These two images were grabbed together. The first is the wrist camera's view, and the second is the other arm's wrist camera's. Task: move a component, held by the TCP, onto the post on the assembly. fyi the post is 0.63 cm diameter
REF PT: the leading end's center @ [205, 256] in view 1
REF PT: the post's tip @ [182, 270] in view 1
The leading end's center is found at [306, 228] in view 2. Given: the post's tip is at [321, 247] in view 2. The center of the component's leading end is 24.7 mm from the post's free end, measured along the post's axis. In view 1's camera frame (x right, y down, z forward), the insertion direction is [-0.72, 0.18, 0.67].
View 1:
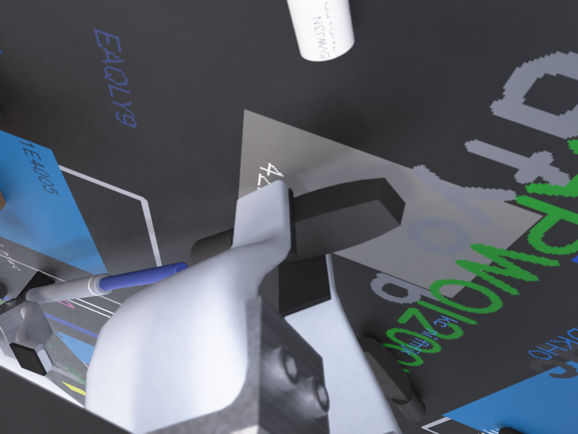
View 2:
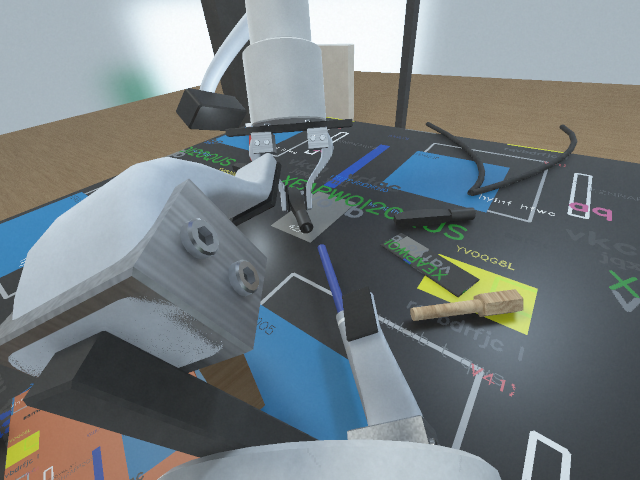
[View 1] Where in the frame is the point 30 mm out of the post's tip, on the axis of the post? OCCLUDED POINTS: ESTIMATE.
[233, 261]

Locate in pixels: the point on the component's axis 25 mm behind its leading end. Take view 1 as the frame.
[254, 241]

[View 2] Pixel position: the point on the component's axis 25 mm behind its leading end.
[300, 213]

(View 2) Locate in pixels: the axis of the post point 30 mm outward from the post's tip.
[314, 225]

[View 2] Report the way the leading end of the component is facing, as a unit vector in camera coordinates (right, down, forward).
[0.25, 0.58, -0.78]

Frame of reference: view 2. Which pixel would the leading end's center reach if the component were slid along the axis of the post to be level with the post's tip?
[312, 246]

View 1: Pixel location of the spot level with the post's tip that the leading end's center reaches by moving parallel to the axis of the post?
[165, 264]

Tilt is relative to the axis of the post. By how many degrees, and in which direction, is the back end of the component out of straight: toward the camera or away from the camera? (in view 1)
2°, toward the camera

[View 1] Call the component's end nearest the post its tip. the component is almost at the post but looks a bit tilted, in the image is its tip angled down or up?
its tip is angled down.

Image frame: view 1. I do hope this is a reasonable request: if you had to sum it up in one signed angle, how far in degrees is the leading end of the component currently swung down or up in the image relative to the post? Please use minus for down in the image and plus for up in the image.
-3°

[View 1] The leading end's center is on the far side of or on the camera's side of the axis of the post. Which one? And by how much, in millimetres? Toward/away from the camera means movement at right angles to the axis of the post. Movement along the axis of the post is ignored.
6.9 mm to the camera's side

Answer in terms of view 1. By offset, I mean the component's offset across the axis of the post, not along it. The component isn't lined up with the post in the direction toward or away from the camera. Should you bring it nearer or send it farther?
Farther
